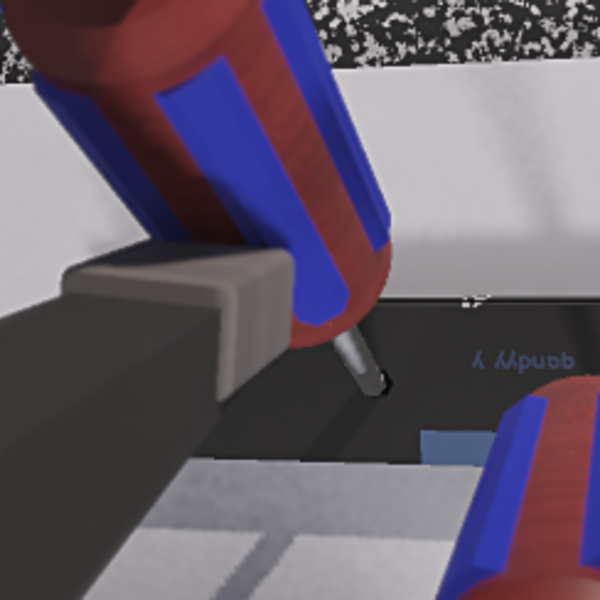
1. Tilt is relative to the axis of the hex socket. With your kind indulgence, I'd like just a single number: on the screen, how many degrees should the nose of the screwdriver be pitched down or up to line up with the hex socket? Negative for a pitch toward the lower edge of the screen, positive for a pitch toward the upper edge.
+32°
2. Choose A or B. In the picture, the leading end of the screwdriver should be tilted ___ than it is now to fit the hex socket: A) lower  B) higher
B
